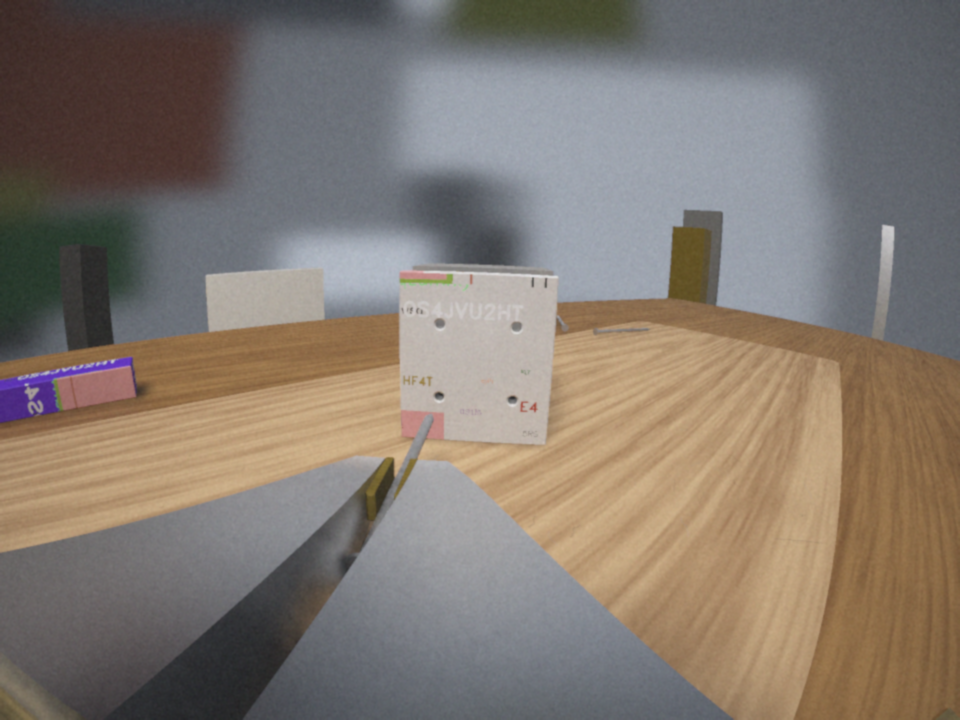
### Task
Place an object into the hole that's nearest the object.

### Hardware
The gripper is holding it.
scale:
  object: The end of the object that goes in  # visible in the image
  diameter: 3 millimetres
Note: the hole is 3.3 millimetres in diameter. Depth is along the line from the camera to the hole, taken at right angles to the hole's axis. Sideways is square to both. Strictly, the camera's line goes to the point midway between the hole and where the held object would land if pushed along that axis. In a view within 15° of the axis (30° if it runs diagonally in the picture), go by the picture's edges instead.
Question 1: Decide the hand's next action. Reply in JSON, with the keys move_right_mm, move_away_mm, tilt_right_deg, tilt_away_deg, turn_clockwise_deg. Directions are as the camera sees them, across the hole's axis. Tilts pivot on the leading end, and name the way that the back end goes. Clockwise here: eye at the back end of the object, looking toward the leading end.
{"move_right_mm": -0.1, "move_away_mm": 0.0, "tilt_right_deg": 0, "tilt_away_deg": 0, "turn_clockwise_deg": 0}
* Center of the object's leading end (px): (431, 413)
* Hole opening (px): (439, 396)
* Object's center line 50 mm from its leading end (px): (392, 498)
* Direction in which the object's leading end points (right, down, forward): [0.06, -0.25, 0.97]
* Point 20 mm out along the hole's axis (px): (429, 417)
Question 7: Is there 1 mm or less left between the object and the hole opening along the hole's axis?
No
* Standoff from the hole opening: 16.6 mm
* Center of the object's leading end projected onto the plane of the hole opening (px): (439, 396)
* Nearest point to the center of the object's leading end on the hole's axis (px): (431, 413)
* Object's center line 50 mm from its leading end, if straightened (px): (393, 498)
